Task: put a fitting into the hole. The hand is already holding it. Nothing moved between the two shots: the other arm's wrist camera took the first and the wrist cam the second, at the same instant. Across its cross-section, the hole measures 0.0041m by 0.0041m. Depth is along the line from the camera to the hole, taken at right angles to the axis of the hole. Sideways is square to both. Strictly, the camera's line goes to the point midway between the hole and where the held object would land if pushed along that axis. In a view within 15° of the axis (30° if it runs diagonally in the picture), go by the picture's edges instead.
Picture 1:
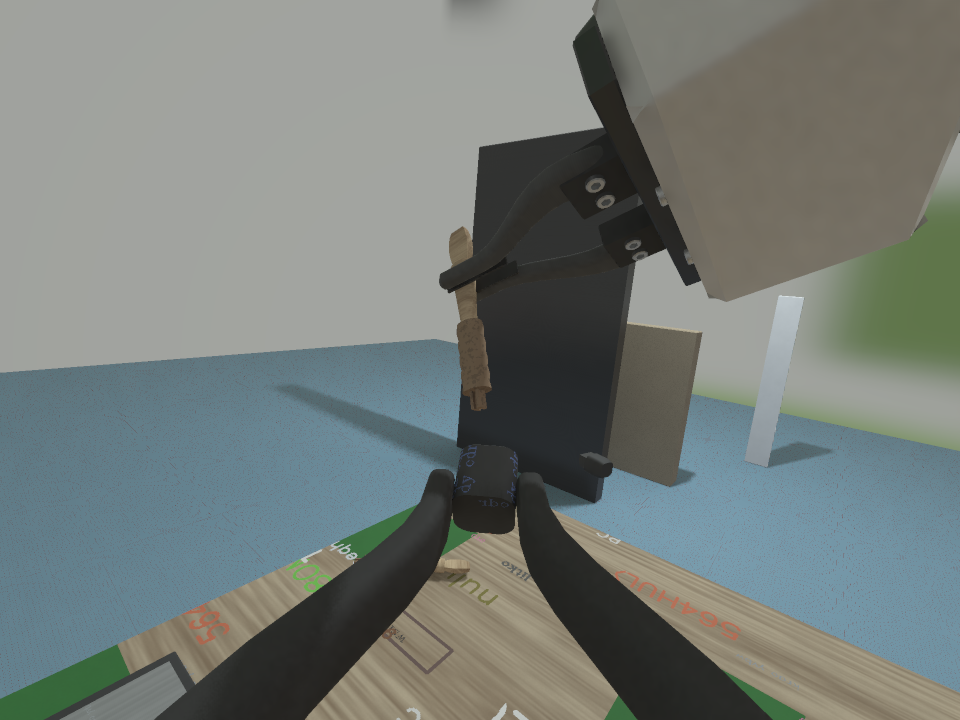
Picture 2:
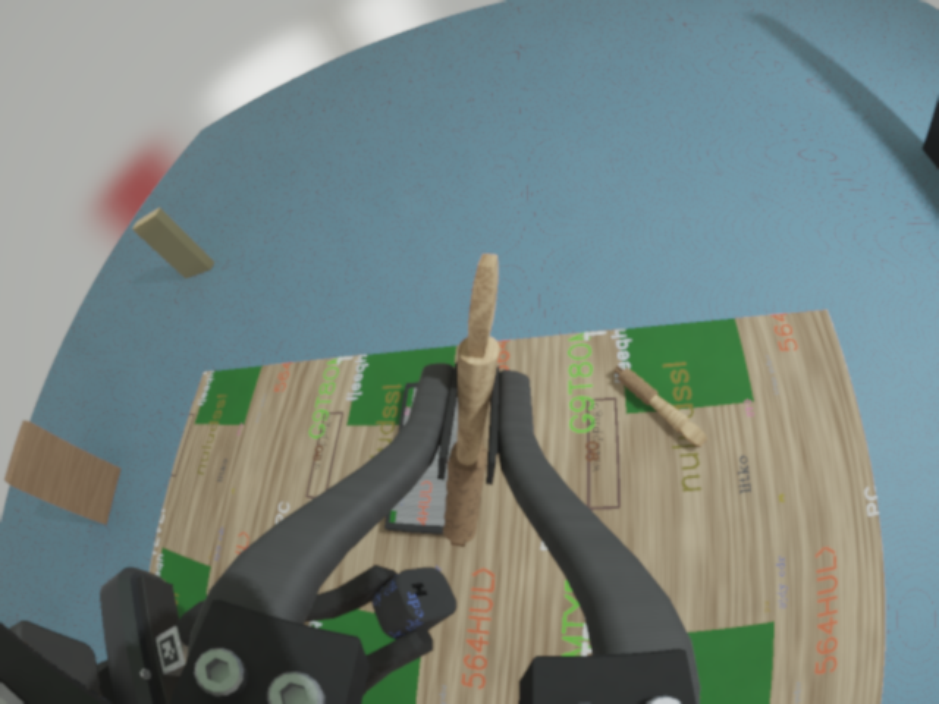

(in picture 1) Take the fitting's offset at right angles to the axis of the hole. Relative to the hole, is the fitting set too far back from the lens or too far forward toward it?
Too far back from the lens, 2.3 mm.
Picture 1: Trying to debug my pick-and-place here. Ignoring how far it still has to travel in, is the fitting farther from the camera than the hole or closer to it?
Farther
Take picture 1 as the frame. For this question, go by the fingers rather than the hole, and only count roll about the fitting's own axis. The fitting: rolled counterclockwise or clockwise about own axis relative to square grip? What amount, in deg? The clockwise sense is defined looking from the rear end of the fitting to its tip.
Unclear from this view: somewhere between 24.0 deg clockwise and 6.0 deg counterclockwise. A closer look or another angle would help.
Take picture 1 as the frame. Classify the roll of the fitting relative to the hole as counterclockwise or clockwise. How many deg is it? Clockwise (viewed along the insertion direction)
Can't tell exactly from this view: probably between 62.0 deg clockwise and 32.0 deg clockwise. A closer look or another angle would help.
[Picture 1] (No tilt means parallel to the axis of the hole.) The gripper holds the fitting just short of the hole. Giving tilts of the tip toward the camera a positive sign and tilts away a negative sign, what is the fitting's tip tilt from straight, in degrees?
-26.5°
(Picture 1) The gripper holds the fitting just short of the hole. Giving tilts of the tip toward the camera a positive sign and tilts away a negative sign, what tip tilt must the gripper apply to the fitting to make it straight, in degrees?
+26.5°
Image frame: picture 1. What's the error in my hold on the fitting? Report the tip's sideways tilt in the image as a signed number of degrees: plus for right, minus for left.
14.6°
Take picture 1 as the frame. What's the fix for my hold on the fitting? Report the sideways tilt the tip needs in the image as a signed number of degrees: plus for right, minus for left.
-14.6°
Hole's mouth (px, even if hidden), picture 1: (485, 457)
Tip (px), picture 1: (479, 409)
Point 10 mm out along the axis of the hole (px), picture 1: (488, 431)
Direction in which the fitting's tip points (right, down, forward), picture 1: [0.11, 0.91, -0.39]
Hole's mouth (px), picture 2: (419, 589)
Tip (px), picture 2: (458, 540)
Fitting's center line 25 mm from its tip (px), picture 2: (465, 477)
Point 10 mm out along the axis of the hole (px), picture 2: (437, 574)
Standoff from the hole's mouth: 21.2 mm
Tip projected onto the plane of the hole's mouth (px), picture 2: (418, 575)
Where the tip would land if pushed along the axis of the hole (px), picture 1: (470, 460)
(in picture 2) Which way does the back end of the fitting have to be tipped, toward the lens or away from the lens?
Away from the lens
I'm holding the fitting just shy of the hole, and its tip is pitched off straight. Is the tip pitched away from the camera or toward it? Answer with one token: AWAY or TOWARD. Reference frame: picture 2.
AWAY
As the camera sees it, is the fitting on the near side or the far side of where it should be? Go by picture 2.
the far side
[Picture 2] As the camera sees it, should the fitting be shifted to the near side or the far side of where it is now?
the near side
